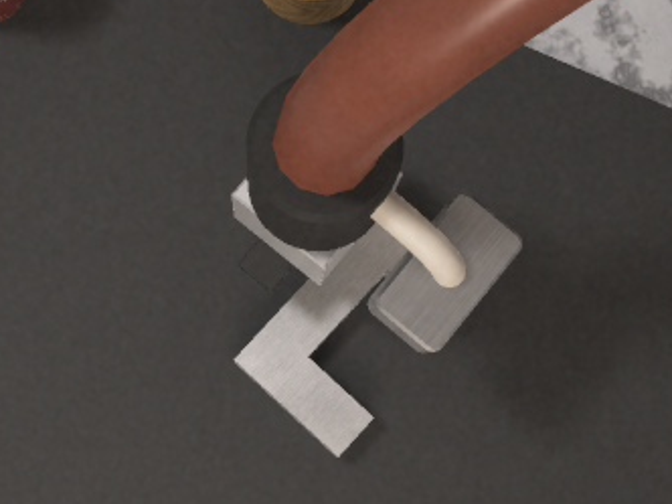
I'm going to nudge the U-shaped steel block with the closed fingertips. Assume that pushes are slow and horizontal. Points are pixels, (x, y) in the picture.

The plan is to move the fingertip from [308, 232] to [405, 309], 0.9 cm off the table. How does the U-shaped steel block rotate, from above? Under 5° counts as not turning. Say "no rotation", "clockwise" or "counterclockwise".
clockwise
